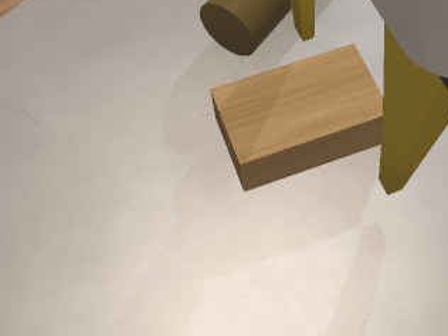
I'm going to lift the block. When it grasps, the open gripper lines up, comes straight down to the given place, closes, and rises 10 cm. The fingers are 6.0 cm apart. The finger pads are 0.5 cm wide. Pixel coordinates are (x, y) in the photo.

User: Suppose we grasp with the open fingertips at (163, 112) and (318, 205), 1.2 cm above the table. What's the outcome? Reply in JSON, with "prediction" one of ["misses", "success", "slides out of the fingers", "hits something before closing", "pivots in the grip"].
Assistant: {"prediction": "slides out of the fingers"}
